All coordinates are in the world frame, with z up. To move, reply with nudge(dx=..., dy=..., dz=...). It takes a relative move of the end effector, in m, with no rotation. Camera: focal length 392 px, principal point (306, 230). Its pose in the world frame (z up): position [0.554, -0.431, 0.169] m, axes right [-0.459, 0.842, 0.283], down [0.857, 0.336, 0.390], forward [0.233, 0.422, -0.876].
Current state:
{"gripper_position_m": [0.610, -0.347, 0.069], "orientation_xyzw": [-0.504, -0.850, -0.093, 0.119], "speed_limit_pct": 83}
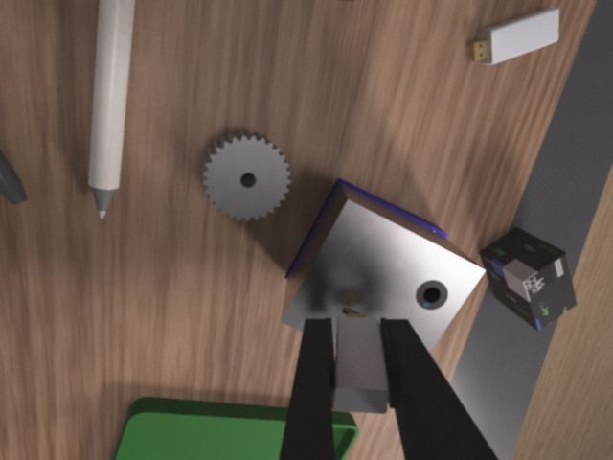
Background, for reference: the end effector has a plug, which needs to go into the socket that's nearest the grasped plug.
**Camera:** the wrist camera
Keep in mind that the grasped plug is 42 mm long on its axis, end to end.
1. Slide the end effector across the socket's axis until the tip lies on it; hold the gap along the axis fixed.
nudge(dx=0.002, dy=0.000, dz=0.000)
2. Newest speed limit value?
83%
